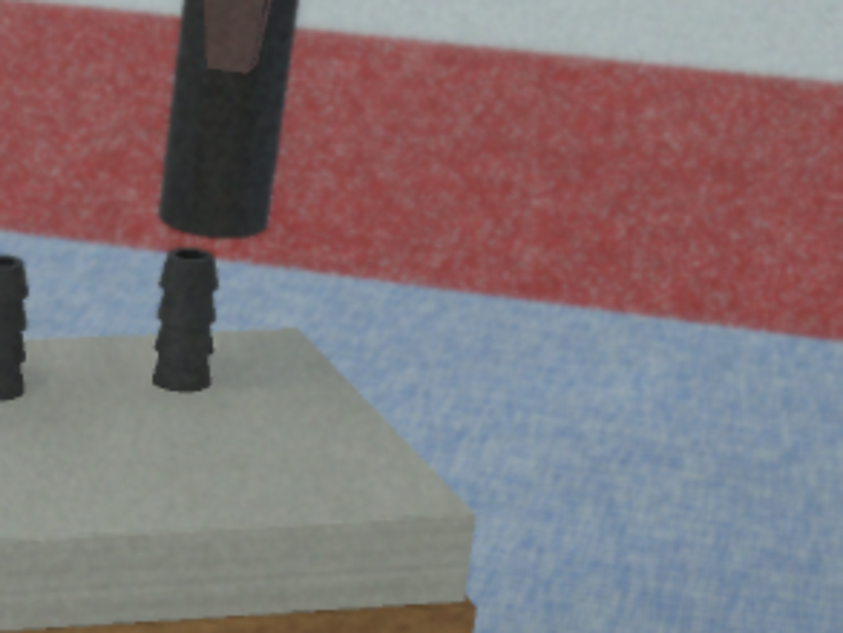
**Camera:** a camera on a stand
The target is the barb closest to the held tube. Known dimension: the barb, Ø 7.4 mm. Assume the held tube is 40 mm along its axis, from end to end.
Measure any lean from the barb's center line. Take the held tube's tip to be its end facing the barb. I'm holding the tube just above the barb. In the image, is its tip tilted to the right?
No

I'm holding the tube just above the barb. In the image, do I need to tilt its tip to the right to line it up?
Yes

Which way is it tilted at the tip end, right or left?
left

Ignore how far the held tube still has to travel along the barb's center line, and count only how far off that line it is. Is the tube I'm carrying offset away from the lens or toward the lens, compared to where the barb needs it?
It's offset toward the lens.

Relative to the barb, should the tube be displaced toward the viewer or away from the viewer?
Away from the viewer

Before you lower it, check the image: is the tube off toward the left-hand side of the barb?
No

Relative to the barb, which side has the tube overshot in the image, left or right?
Right
